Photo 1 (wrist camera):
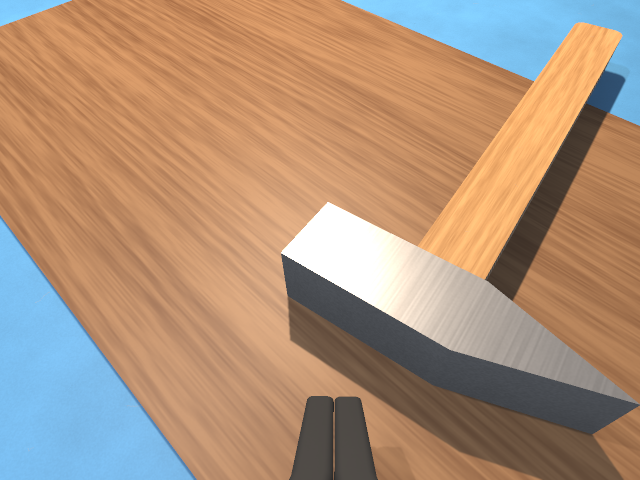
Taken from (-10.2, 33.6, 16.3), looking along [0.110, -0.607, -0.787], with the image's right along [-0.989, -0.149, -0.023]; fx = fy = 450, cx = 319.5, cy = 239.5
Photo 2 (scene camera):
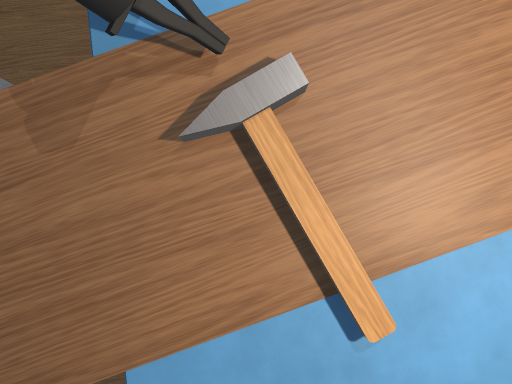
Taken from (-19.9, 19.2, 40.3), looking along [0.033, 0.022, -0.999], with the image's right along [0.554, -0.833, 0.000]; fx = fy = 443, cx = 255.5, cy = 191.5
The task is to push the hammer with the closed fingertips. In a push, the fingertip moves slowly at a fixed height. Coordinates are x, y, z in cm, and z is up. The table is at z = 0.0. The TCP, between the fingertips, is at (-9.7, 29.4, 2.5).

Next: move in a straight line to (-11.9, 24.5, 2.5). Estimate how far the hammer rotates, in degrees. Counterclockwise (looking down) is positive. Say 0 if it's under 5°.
0
